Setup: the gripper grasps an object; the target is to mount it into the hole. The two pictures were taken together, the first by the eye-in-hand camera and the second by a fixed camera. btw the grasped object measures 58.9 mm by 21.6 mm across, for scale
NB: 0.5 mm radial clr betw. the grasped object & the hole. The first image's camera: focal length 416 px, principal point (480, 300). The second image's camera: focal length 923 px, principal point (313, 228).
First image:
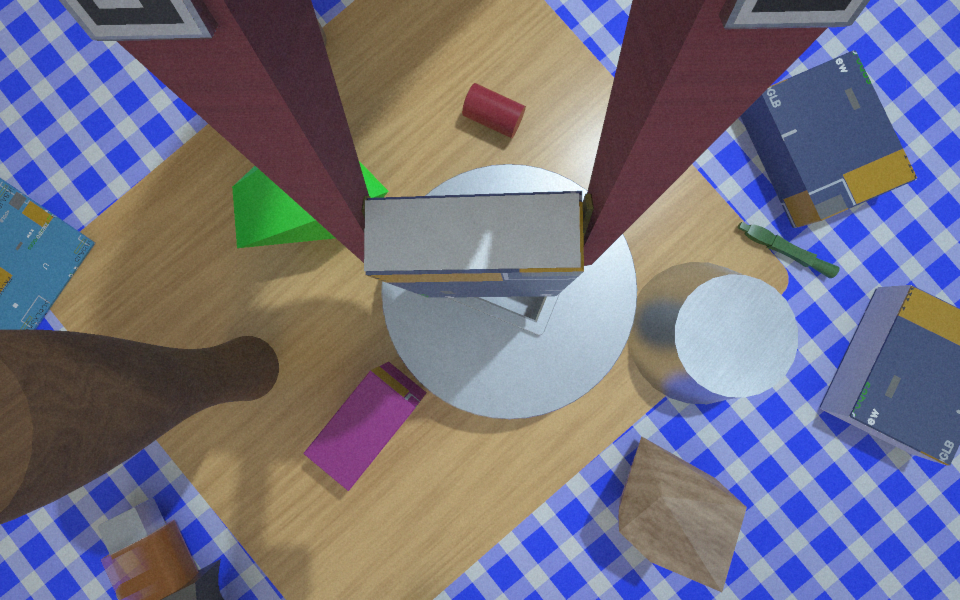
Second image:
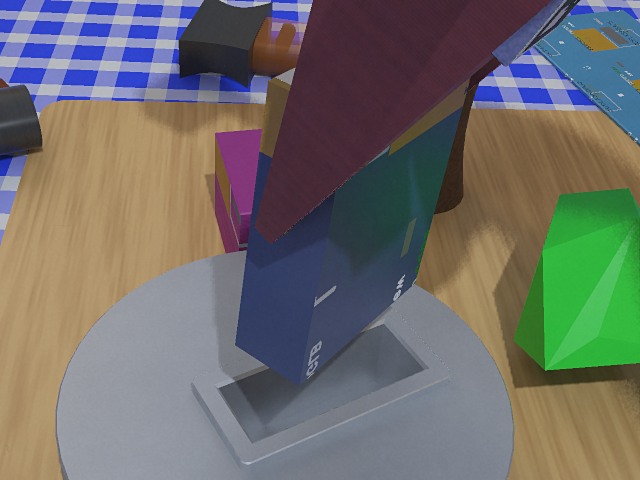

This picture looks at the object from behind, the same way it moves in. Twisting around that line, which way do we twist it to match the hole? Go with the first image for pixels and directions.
Clockwise.
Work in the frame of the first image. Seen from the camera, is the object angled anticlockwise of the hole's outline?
Yes
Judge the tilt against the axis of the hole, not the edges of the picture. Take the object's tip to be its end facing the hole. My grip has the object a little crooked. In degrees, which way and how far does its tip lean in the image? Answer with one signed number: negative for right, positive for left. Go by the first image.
-5°
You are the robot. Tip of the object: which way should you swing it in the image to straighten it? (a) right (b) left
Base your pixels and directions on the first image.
b
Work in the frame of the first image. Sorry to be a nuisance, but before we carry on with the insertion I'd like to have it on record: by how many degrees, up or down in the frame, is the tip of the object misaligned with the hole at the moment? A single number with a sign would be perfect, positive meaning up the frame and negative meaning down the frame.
-2°
